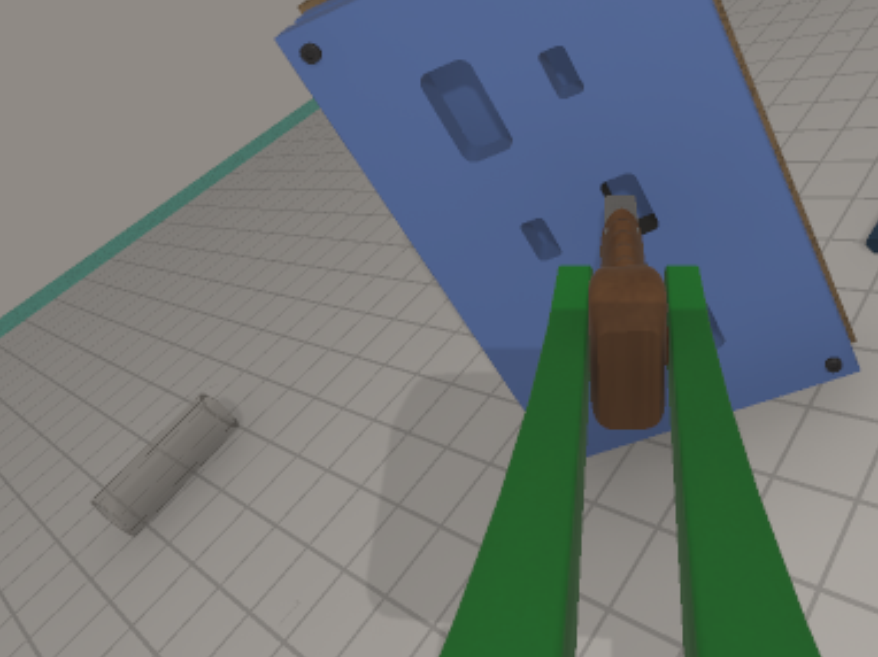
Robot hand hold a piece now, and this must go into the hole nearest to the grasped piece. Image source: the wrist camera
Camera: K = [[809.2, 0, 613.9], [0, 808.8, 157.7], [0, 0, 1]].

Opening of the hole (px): (629, 206)
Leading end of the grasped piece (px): (620, 222)
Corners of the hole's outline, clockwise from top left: (597, 184), (633, 170), (661, 227), (626, 240)
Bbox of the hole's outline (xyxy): [597, 170, 661, 240]
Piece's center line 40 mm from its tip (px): (627, 347)
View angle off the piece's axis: 31 degrees
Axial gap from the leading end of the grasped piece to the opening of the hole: 8.6 mm
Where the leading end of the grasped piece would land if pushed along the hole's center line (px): (620, 201)
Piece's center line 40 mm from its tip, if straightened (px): (618, 351)
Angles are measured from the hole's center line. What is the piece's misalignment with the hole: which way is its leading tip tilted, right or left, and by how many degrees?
Left, 2 degrees
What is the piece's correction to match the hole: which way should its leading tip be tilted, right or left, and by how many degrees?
Right, 2 degrees
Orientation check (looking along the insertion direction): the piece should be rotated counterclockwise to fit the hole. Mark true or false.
True
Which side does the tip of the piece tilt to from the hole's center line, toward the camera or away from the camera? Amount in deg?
Away, 1 degree
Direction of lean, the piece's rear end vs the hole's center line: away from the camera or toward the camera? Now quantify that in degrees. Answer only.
Toward, 1 degree
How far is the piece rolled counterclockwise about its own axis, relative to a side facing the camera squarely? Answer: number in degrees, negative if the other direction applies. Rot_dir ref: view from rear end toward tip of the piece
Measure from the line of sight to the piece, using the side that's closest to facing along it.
-3
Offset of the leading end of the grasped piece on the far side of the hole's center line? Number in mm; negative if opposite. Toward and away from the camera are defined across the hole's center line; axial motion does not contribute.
-1.2
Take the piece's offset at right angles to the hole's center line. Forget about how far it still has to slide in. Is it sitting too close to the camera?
Yes
